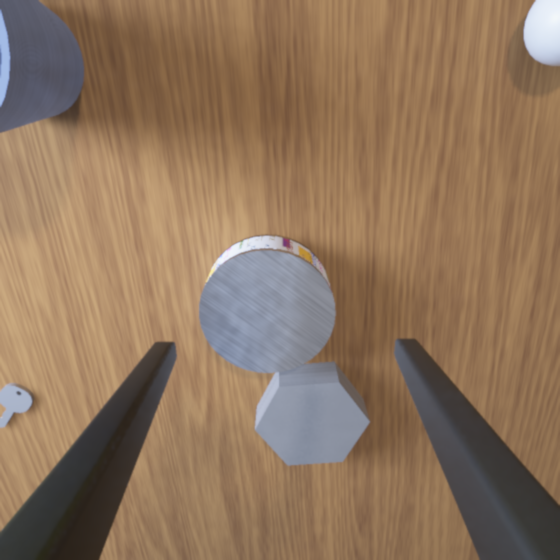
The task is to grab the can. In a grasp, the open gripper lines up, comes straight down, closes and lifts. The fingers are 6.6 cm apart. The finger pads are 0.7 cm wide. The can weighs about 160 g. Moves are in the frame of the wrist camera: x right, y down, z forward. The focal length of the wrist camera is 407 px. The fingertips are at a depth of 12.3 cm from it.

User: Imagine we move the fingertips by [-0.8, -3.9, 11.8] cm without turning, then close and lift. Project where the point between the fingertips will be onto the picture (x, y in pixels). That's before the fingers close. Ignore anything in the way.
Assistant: [269, 248]

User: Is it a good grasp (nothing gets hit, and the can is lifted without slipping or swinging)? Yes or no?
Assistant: No
